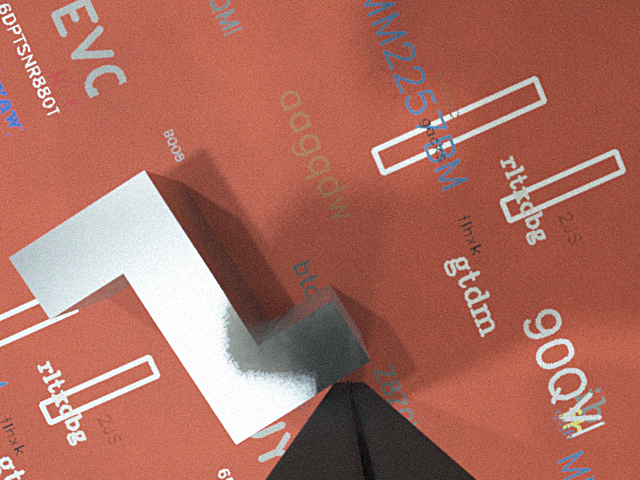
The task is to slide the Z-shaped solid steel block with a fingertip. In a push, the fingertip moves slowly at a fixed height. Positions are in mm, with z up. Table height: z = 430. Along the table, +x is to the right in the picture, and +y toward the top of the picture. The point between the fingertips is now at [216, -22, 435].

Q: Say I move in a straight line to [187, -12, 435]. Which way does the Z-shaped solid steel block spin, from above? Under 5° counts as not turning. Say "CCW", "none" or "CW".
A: CW
